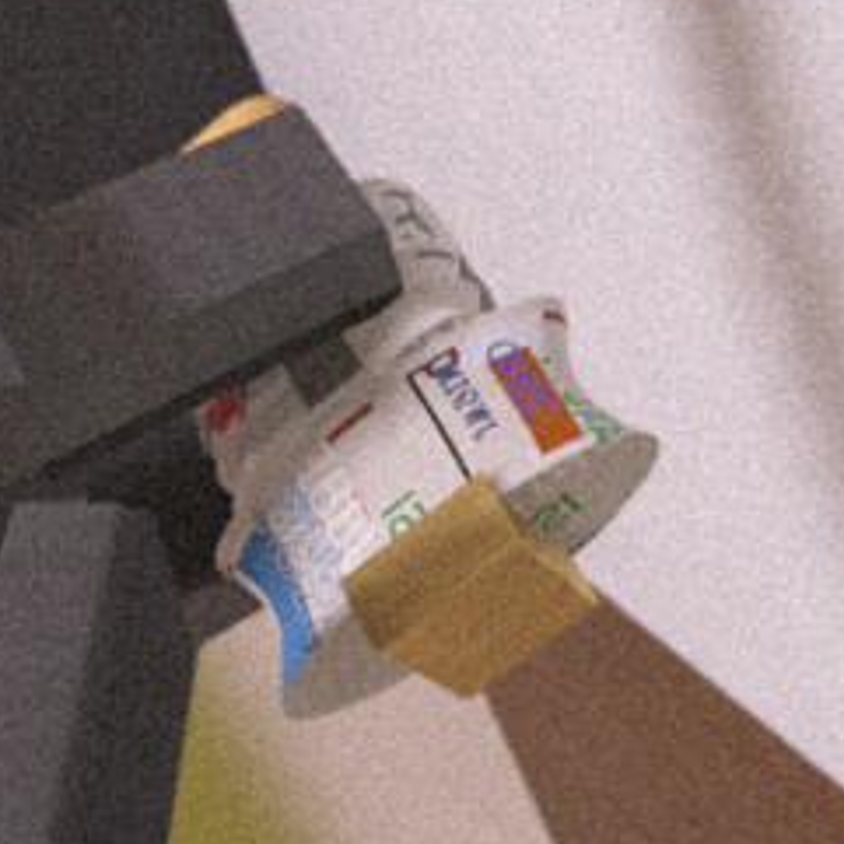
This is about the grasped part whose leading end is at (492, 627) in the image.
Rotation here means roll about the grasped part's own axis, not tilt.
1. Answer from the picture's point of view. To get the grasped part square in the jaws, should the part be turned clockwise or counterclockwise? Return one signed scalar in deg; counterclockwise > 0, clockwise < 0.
-20

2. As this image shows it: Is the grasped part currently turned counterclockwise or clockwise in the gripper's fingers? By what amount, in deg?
Counterclockwise, 20 degrees

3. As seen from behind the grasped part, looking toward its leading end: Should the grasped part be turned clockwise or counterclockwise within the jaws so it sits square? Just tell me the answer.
Counterclockwise
